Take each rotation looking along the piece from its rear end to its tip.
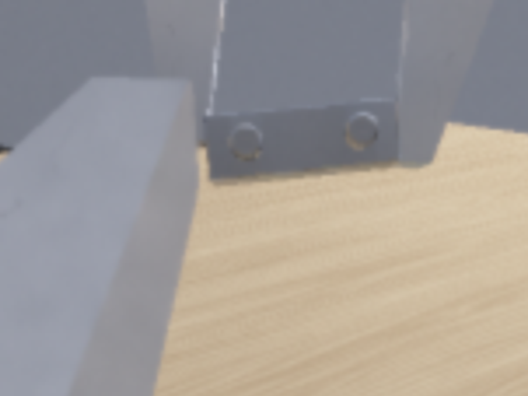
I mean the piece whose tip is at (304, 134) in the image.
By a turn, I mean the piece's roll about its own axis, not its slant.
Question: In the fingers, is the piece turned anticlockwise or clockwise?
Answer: Clockwise

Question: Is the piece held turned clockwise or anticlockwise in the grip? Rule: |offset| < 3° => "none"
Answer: Clockwise
